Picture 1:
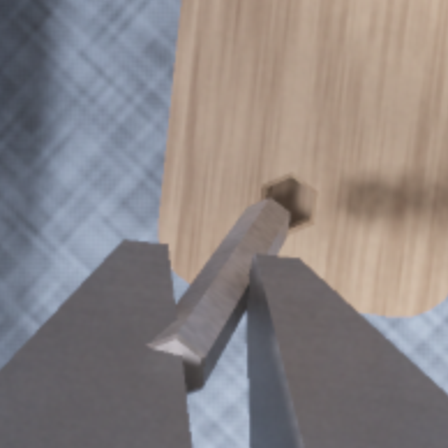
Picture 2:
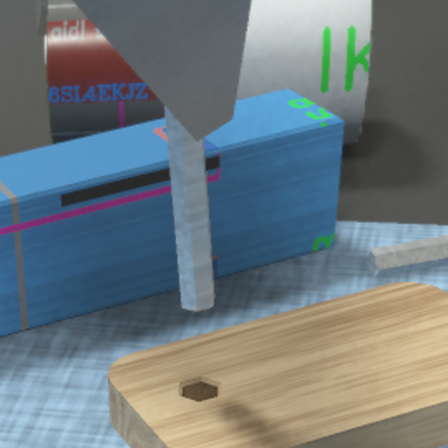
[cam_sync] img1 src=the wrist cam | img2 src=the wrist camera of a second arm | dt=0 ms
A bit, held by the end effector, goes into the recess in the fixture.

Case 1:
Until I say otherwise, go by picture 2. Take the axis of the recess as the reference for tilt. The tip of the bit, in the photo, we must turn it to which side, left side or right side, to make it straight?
left
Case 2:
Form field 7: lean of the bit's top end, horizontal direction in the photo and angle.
Left, 5°
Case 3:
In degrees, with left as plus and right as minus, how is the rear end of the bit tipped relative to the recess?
+5°
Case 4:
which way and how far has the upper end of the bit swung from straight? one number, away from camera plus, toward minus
-2°
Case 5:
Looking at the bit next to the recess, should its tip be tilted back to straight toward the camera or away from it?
Its tip should be tilted back toward the camera.
